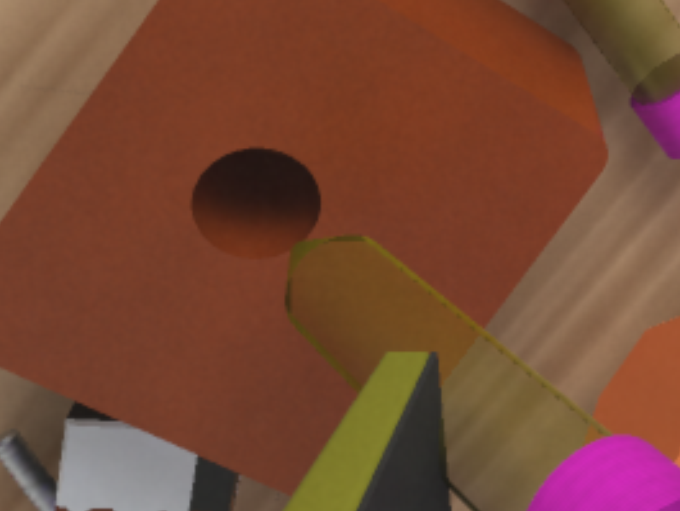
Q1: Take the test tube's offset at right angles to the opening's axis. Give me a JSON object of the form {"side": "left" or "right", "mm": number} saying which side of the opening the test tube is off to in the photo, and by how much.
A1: {"side": "right", "mm": 6.6}
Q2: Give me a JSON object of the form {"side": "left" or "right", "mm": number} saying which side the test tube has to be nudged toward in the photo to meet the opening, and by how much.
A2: {"side": "left", "mm": 6.6}
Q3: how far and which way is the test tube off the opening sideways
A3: 6.6 mm right
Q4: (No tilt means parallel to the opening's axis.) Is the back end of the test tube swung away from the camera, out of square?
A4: No
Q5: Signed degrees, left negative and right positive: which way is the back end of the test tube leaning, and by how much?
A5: +25°
